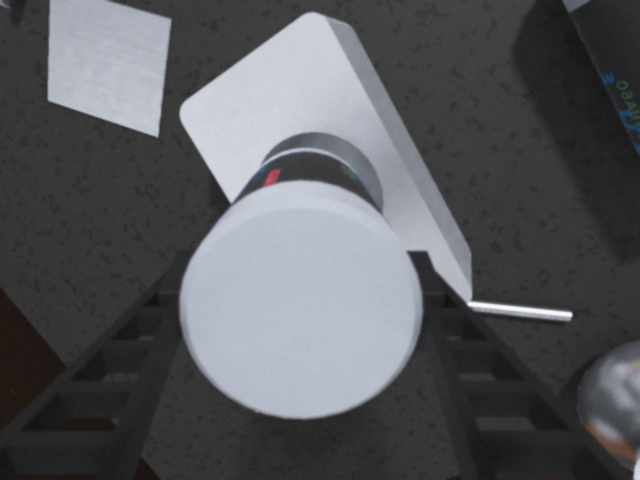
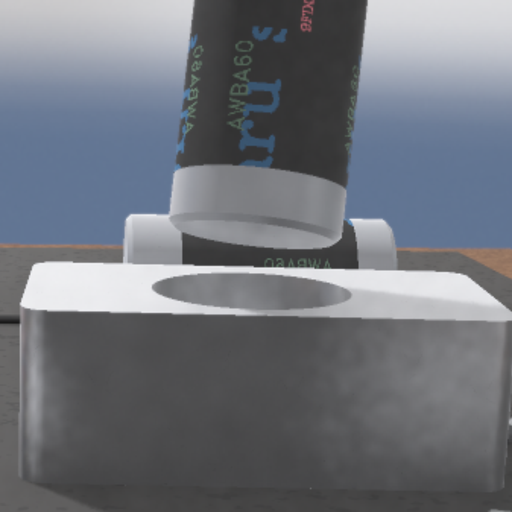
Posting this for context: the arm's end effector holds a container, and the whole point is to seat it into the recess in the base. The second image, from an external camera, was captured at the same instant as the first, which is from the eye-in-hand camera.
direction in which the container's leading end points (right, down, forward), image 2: [-0.11, 0.99, -0.05]
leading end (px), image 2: [254, 235]

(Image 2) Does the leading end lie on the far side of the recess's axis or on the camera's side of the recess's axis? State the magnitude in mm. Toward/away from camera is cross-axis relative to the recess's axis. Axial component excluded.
far side, 0.3 mm
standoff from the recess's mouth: 16.8 mm
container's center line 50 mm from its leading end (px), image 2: [272, 72]
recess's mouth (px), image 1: [316, 200]
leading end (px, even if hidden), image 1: [306, 210]
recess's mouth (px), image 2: [251, 290]
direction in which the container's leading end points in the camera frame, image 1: [-0.02, -0.28, 0.96]
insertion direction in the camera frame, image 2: [-0.03, 0.97, 0.23]

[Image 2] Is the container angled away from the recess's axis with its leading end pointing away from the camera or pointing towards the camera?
towards
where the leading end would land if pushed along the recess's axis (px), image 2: [251, 289]
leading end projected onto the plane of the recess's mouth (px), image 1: [317, 200]
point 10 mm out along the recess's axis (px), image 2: [252, 257]

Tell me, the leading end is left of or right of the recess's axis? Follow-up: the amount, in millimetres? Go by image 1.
right, 0.3 mm
